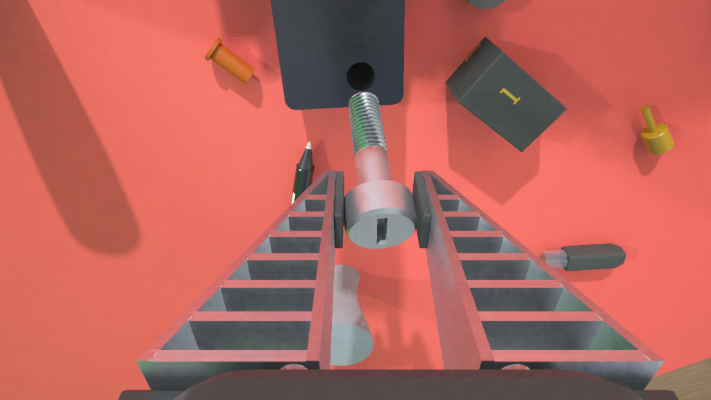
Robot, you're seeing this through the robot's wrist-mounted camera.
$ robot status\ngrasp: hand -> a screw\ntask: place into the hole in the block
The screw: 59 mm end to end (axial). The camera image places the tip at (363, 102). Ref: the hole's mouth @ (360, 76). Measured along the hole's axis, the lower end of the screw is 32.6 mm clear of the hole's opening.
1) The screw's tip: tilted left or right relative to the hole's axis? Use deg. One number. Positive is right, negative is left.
-1.4

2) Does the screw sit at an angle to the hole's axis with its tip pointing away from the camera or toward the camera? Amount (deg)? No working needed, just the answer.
21.3 degrees toward

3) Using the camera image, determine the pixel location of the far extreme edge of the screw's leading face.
(364, 113)

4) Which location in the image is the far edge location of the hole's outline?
(362, 90)

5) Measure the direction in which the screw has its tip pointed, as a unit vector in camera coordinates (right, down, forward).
[-0.09, -0.81, 0.58]

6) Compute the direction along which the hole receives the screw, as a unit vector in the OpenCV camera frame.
[-0.02, -0.55, 0.84]

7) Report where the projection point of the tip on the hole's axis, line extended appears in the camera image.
(363, 102)

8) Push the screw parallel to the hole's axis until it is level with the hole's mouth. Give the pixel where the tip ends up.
(360, 76)

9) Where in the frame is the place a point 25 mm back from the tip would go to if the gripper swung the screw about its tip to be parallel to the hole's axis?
(366, 129)

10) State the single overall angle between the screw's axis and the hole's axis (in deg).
21.4
